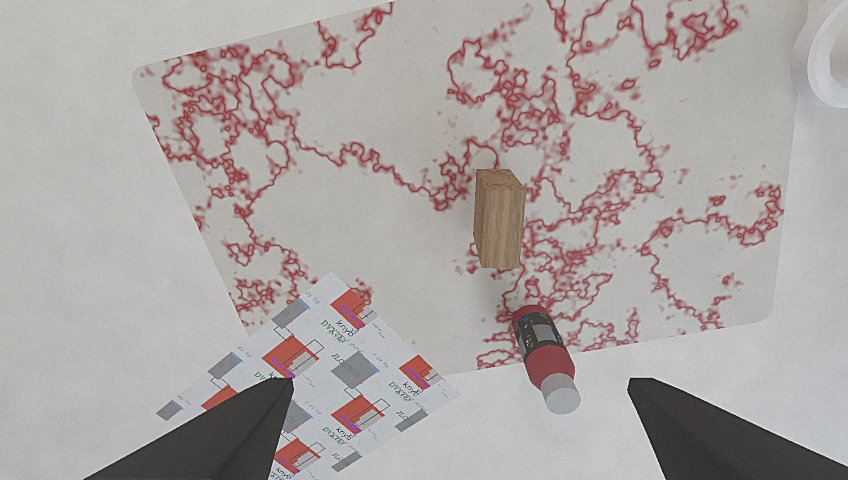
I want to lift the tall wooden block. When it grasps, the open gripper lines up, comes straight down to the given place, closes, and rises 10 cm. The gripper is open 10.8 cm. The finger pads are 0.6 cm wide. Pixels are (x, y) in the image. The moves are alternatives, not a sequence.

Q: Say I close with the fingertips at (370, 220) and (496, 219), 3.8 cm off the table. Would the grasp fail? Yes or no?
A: Yes

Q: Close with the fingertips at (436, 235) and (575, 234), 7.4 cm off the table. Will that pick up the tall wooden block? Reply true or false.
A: false

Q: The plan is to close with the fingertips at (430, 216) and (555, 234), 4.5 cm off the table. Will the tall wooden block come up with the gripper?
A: Yes.
